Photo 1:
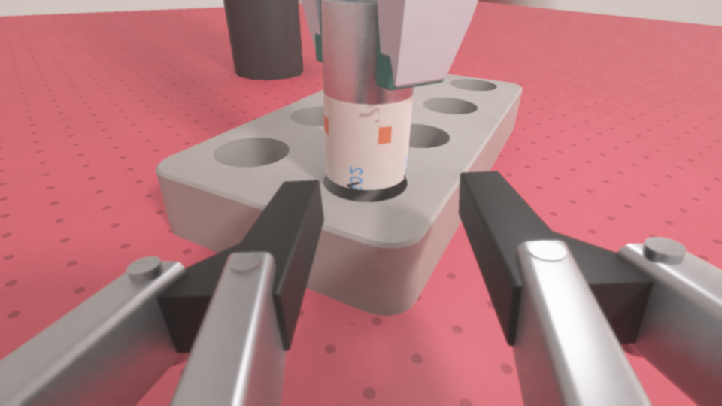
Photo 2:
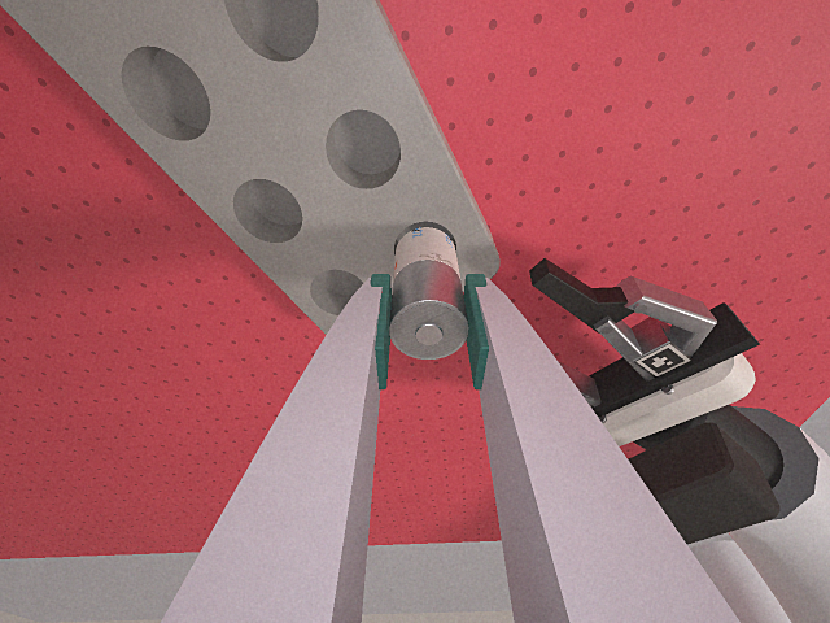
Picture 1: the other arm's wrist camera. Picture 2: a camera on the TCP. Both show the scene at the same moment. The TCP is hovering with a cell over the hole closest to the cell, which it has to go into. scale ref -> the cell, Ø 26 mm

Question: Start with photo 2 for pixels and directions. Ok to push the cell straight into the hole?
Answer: Yes. It's lined up and straight, so push it straight in.
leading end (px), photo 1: [365, 171]
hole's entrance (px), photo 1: [365, 180]
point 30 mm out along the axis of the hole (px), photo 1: [368, 88]
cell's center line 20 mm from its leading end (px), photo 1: [367, 111]
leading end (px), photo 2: [425, 254]
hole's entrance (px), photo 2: [425, 250]
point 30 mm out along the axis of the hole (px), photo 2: [427, 290]
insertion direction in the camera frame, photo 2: [0.00, -0.63, 0.78]
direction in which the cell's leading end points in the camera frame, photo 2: [0.00, -0.63, 0.78]
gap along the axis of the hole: 3.4 mm
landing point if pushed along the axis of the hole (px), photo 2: [425, 250]
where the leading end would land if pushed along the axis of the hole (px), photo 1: [365, 180]

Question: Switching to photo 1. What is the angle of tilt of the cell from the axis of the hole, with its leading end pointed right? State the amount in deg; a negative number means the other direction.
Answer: 0
